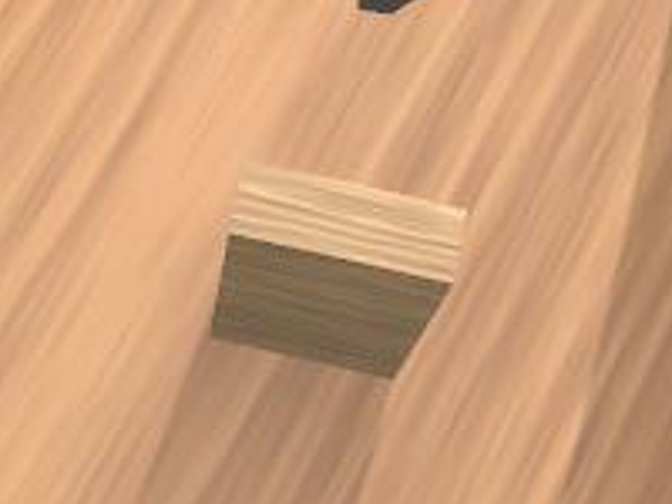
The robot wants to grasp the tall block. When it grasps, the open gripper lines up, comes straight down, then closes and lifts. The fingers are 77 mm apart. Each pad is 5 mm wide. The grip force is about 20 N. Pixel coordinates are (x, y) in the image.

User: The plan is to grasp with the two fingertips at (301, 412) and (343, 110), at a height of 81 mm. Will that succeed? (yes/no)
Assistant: yes
